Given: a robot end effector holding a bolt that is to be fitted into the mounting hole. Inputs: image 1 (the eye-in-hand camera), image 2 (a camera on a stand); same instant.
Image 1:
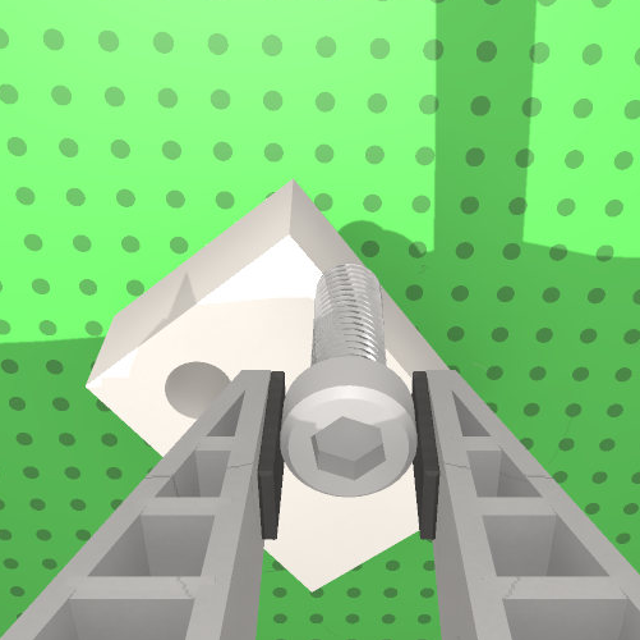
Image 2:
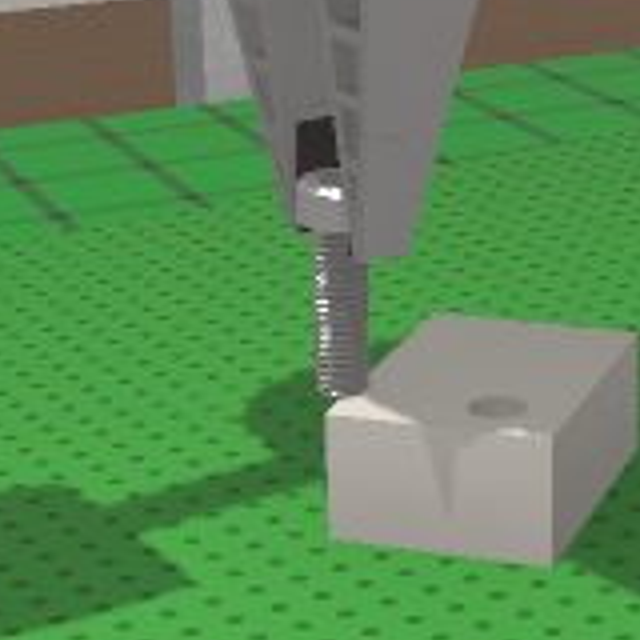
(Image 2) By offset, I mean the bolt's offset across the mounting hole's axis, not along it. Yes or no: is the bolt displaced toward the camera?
No
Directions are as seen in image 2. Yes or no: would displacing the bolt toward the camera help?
Yes
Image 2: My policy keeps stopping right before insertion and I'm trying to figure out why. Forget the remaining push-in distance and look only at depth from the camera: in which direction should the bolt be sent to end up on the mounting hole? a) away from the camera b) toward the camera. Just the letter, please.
b
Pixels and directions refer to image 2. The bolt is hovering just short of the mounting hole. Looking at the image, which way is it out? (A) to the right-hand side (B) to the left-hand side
B
